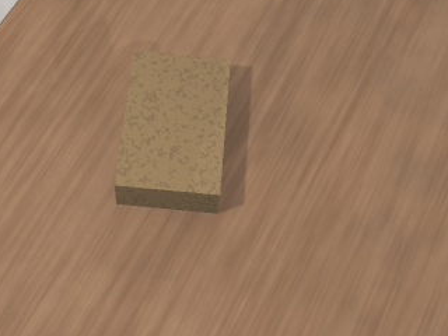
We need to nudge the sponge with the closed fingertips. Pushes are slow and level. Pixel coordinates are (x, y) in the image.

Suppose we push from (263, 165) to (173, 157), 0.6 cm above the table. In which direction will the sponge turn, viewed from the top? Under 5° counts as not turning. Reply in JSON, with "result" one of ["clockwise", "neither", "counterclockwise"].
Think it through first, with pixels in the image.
In the image, it goes mostly left.
The center of mass is at (174, 130). Projected to the push's height, it's at (174, 136).
The push's line passes below the center of mass.
Pushing left, below the center of mass, turns it clockwise.
Answer: {"result": "clockwise"}
